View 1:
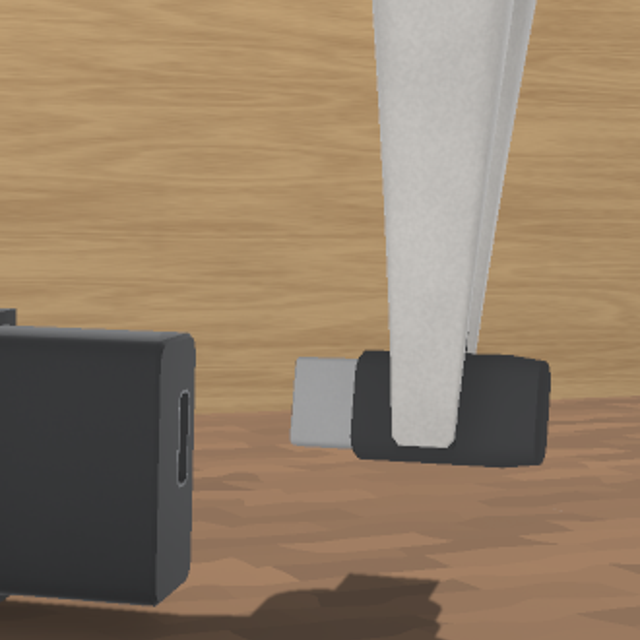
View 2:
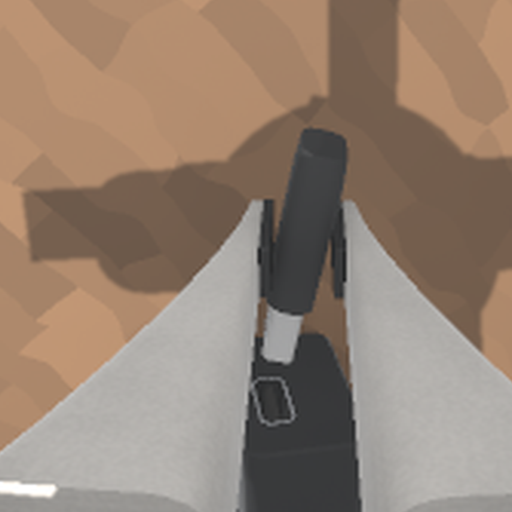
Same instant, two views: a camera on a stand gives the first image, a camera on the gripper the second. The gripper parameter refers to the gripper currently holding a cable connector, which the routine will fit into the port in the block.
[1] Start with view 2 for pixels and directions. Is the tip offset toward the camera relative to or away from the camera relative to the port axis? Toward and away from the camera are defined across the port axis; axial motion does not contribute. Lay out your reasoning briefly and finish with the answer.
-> View 2: tip at (278, 341), port at (272, 400)
View 1: tip at (298, 401), port at (183, 438)
Let g be the gap along the axis, d the offset away from view 2's camera, and s the offset to the right in view 2
s ≈ 1.2 mm
In view 2 it looks 11.8 mm out along the axis: 0.8 g + 0.6 d = 11.8
In view 1 it looks -7.5 mm across the axis (down is positive): 1.0 d - 0.02 s = -7.5
Solving: g = 20.4 mm, d = -7.5 mm
=> toward
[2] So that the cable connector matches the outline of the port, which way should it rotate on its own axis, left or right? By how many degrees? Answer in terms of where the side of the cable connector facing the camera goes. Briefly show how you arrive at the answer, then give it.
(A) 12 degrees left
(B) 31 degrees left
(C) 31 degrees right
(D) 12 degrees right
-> Across its tip, its midline runs from (263, 338) to (292, 344)
Matched to the port, that would run from (263, 340) to (292, 342)
So it's rolled about 12° left
=> D
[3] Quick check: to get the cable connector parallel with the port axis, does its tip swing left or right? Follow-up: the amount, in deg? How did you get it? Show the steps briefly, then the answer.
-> Tip at (278, 341)
30 mm back along its center line: (309, 206)
If it were straight, that would be at (277, 203)
The difference has a component of 32.4 px right
At about 5.41 px/mm, that's 32.4 / 5.41 = 6.0 mm
Its tail end leans asin(6.0 / 30) = 12° that way, so its tip points left
=> right, 12 degrees
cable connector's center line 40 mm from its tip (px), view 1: (526, 412)
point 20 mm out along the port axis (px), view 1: (295, 444)
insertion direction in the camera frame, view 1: [-0.96, -0.05, 0.27]
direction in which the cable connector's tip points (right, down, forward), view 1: [-0.89, -0.04, 0.46]
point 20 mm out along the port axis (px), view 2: (271, 323)
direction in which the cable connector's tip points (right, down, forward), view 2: [-0.21, 0.89, 0.39]
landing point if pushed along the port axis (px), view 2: (278, 420)
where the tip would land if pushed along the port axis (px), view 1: (184, 395)
